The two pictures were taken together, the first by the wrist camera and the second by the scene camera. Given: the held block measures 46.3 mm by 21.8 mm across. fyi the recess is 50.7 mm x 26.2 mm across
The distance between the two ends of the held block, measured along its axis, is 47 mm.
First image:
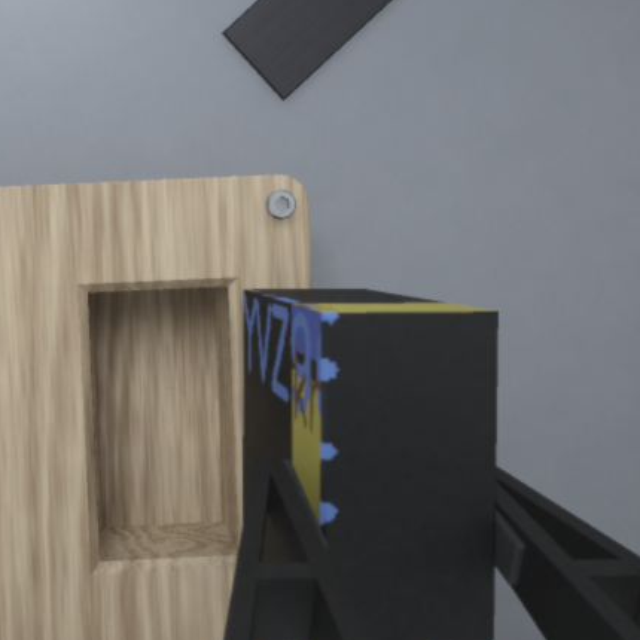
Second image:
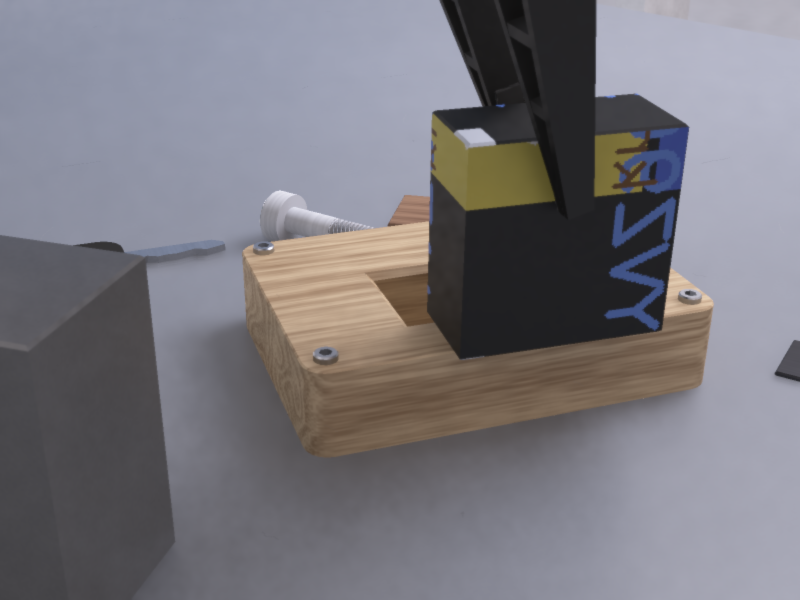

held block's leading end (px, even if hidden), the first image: [301, 414]
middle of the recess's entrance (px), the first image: [164, 426]
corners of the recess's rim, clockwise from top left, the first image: [87, 293], [229, 286], [240, 558], [99, 565]
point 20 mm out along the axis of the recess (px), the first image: [175, 457]
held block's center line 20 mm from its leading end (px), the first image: [337, 443]
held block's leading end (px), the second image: [542, 323]
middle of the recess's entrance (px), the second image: [491, 282]
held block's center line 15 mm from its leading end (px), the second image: [547, 261]
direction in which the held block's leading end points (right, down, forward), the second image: [-0.01, 0.89, 0.46]
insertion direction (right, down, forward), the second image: [-0.01, 0.89, 0.45]
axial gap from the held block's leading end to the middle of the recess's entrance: 1.4 mm
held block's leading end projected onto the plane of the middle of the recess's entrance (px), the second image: [542, 328]
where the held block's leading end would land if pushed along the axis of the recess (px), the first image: [299, 413]
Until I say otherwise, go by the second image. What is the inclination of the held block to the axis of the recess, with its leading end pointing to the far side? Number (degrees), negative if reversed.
1
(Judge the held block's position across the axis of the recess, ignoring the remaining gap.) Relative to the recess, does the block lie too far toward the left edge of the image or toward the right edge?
It lies too far toward the right edge.
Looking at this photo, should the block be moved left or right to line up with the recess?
It should be moved left.
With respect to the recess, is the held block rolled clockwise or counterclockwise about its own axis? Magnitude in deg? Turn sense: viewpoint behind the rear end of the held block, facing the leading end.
2 degrees clockwise
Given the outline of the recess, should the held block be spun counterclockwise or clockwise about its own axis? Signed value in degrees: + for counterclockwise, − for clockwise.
2
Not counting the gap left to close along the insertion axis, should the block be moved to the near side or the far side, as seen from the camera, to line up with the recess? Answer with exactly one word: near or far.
far
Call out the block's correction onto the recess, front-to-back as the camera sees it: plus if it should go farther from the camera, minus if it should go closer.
+22.0 mm
